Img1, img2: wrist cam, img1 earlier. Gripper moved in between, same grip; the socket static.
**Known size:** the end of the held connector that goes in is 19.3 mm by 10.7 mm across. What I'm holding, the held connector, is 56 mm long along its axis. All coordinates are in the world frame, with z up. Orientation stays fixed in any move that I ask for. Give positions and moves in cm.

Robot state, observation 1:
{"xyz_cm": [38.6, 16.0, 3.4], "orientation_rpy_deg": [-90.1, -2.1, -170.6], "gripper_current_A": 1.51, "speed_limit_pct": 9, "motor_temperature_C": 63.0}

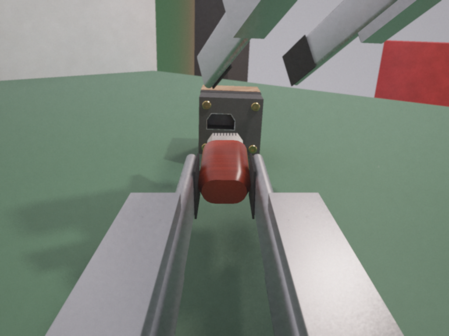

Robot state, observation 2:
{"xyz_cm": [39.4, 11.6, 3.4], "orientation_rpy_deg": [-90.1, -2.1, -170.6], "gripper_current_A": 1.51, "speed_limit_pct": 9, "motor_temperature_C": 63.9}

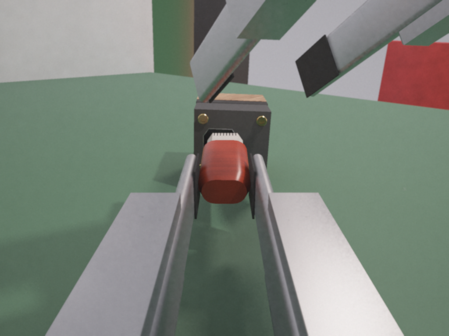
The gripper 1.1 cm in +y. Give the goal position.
[39.4, 12.7, 3.4]
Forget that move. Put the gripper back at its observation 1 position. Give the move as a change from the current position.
[-0.8, 4.4, 0.0]
